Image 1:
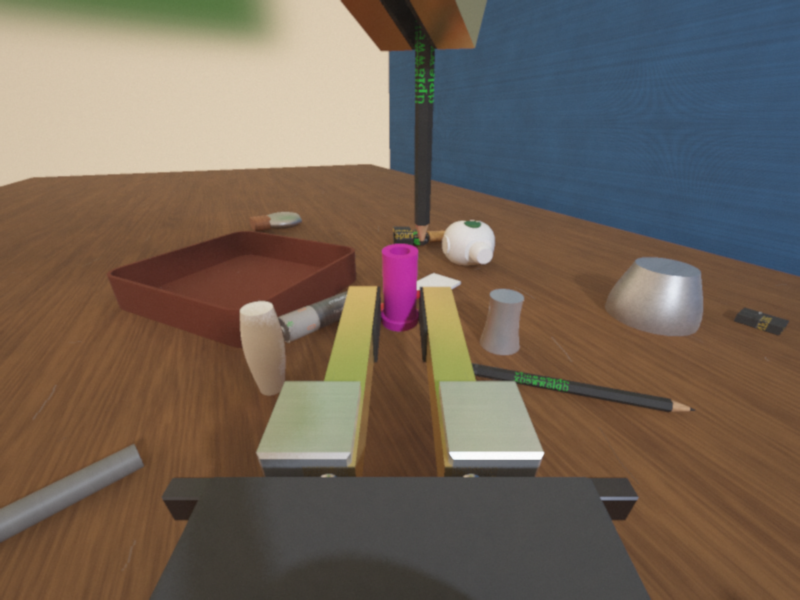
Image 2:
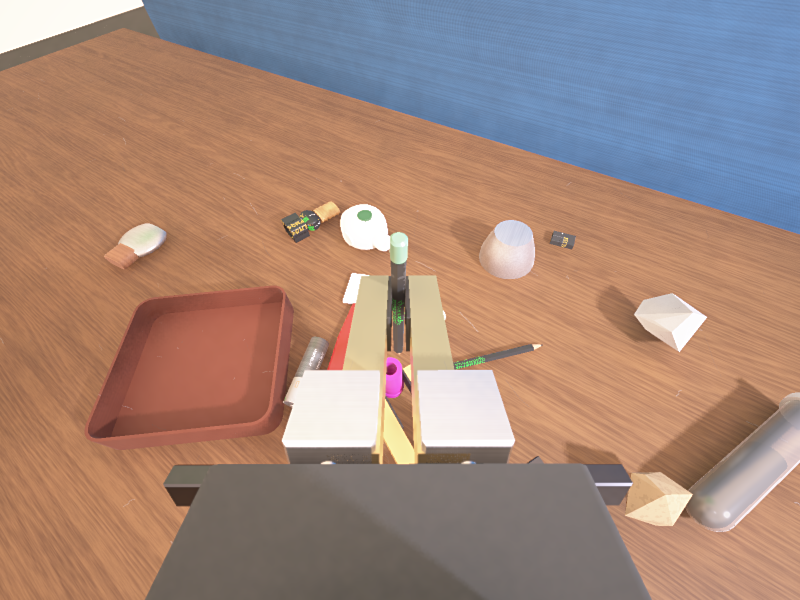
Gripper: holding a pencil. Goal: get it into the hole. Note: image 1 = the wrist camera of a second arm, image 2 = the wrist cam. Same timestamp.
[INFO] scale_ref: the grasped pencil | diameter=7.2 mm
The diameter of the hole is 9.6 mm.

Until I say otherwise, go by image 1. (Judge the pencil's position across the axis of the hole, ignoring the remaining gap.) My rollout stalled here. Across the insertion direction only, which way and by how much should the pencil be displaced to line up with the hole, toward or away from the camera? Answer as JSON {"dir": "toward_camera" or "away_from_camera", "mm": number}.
{"dir": "toward_camera", "mm": 6.7}
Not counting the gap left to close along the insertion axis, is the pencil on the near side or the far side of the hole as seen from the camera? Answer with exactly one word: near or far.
far
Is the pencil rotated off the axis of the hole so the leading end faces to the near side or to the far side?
far side
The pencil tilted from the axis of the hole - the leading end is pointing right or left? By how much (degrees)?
right, 1°
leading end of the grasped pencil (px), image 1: (421,245)
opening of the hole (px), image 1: (400,250)
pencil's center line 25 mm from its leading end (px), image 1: (422,193)
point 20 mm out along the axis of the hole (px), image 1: (400,208)
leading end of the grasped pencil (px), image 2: (398,354)
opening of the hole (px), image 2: (390,368)
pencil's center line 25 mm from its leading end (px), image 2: (398,341)
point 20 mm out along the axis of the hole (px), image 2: (389,358)
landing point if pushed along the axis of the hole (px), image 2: (398,354)
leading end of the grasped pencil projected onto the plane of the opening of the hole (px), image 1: (421,245)
